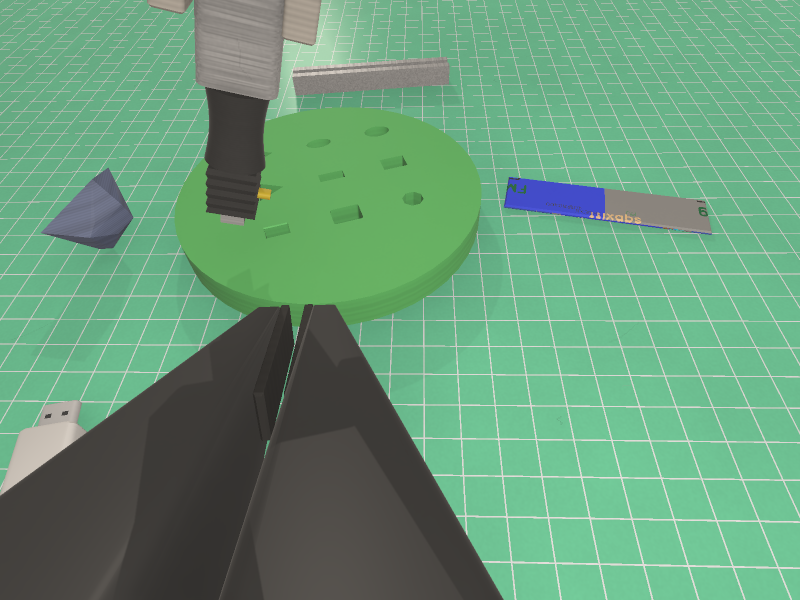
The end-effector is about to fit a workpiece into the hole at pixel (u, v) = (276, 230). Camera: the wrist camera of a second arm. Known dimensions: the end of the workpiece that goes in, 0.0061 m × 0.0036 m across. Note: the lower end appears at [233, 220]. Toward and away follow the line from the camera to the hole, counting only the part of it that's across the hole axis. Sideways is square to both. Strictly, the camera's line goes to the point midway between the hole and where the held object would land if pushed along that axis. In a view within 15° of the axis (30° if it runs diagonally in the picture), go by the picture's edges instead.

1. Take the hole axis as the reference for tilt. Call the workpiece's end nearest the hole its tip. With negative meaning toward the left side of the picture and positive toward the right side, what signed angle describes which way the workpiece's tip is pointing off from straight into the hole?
-17°
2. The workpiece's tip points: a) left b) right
a
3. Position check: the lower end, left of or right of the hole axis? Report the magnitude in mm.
Left, 10 mm
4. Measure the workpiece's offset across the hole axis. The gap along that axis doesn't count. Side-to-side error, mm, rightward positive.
-10 mm
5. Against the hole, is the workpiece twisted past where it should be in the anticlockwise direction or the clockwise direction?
clockwise
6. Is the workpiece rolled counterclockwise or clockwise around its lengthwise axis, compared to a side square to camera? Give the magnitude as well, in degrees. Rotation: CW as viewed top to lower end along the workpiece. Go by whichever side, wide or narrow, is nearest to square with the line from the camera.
Clockwise, 7°
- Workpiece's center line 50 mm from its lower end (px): [240, 31]
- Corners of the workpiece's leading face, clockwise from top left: [222, 214], [245, 218], [243, 226], [220, 222]
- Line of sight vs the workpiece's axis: 51°
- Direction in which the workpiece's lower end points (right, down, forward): [-0.26, 0.68, 0.69]
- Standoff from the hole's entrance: 7 mm
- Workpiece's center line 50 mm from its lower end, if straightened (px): [162, 30]
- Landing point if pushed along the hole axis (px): [240, 239]
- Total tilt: 17°
